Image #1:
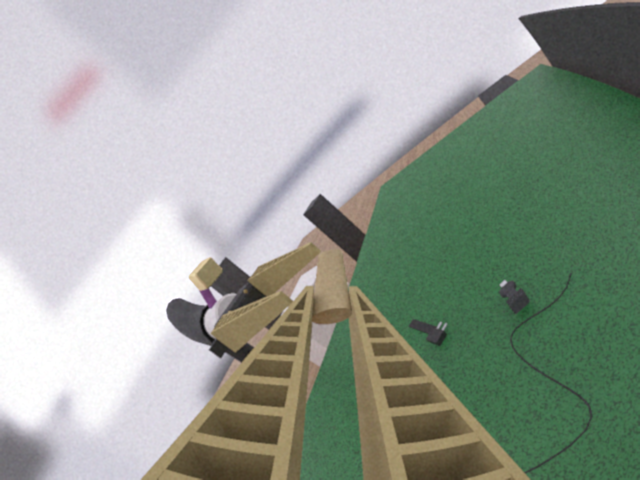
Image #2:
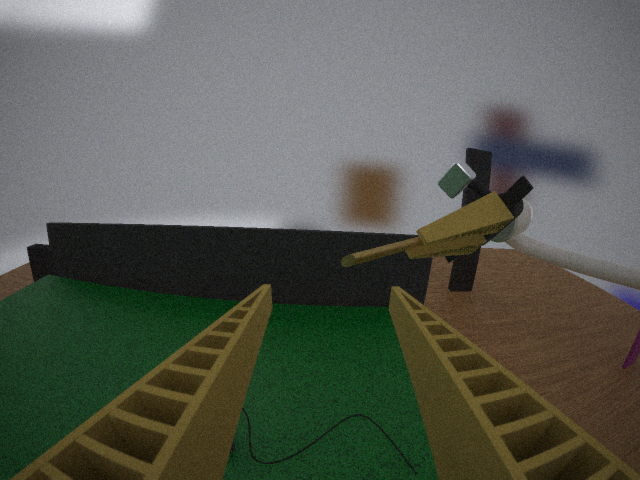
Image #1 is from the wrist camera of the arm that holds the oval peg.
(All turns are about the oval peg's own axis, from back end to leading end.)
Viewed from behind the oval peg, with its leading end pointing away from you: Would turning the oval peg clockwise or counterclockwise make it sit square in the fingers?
clockwise
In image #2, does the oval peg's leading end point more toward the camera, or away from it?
toward
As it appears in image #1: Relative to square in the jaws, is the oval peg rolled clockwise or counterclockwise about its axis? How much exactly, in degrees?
counterclockwise, 15°
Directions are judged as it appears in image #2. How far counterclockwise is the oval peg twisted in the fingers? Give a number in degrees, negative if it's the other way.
-15
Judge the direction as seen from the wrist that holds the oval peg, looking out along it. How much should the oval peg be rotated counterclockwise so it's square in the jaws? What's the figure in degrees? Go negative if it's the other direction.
-15
